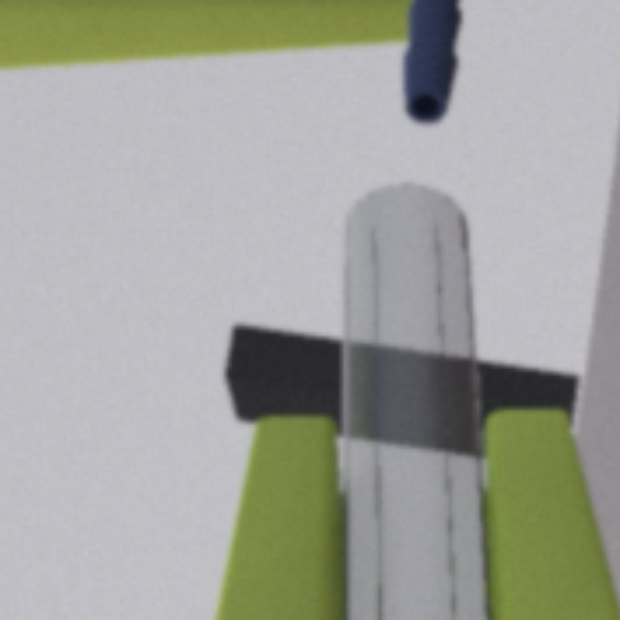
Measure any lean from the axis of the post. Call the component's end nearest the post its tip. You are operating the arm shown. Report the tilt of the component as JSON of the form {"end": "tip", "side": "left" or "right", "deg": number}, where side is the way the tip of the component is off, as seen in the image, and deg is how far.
{"end": "tip", "side": "left", "deg": 5}
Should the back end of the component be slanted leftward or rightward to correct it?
It should be slanted leftward.
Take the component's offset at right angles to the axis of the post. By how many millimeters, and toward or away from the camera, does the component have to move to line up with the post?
2.5 mm toward the camera.
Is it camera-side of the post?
No.
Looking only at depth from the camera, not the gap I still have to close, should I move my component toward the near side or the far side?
Toward the near side.
